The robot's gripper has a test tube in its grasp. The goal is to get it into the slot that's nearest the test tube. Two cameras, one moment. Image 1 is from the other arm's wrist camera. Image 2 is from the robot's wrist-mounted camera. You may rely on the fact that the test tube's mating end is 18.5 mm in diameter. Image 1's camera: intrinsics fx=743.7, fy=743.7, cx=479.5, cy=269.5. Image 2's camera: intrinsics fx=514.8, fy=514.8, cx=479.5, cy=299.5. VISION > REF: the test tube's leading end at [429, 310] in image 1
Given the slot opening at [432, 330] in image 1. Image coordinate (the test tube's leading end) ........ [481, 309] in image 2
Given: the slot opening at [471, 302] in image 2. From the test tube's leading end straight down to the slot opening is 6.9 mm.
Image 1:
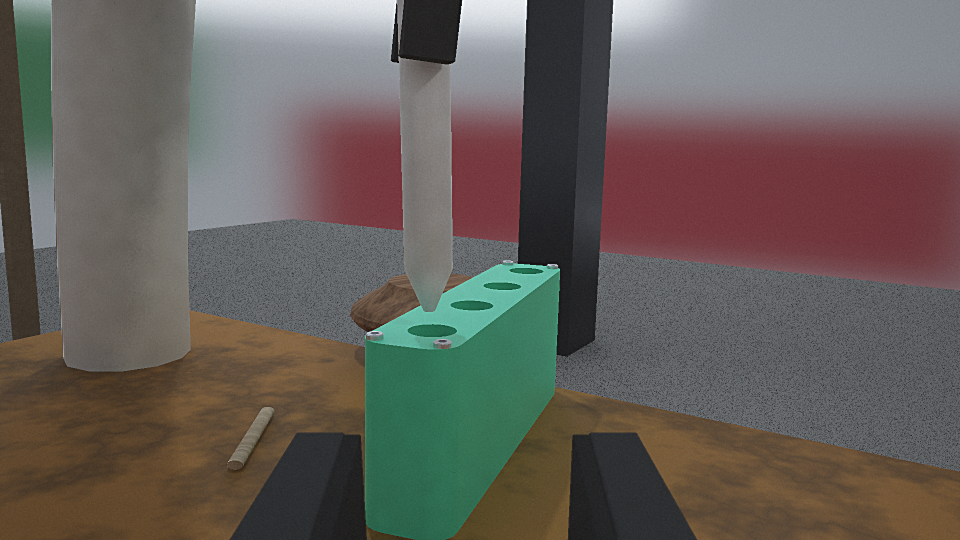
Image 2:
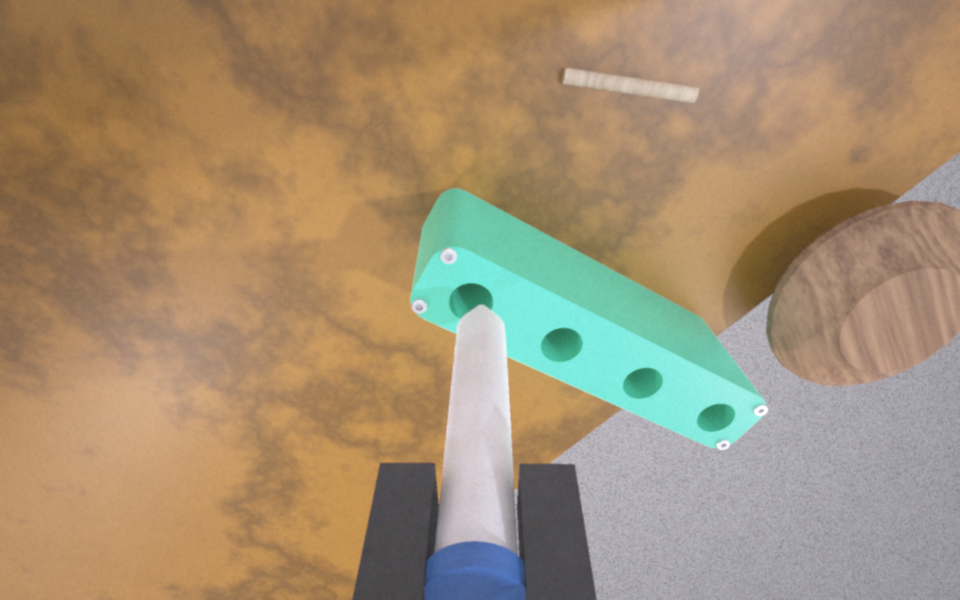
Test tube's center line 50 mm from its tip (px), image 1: [426, 181]
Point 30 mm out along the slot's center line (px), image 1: [433, 253]
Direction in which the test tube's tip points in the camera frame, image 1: [0.00, 0.97, 0.23]
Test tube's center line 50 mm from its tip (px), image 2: [479, 384]
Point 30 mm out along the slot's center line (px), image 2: [472, 343]
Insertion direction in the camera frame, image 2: [-0.03, -0.50, 0.86]
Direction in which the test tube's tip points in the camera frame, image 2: [0.01, -0.47, 0.88]
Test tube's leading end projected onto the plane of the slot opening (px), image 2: [480, 301]
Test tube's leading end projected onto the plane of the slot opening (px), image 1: [429, 327]
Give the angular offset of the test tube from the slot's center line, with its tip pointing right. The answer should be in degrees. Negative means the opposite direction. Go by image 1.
2
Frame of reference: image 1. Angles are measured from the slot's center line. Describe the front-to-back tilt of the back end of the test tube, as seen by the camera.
Leaning toward the camera
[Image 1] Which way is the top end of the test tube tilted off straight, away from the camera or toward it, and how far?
Toward the camera, 3 degrees
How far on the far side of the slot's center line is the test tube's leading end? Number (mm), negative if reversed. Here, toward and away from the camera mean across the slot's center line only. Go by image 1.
4
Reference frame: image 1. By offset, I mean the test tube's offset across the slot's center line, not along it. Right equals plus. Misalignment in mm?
-1 mm
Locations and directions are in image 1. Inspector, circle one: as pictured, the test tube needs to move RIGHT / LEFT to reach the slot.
Right
